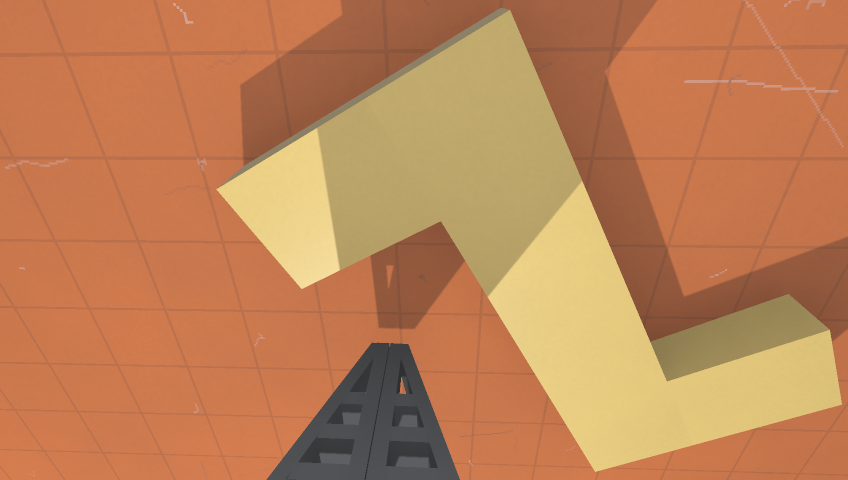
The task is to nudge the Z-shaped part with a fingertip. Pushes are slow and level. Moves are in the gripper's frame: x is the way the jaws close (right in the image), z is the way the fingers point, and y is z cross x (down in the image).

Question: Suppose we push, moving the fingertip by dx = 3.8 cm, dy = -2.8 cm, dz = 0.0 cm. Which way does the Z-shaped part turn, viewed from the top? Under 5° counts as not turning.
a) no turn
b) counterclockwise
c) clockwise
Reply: c

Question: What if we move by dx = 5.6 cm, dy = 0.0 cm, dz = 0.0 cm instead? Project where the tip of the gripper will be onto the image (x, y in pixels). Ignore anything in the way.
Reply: (642, 358)

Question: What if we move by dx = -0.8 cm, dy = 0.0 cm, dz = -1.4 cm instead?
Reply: (340, 399)
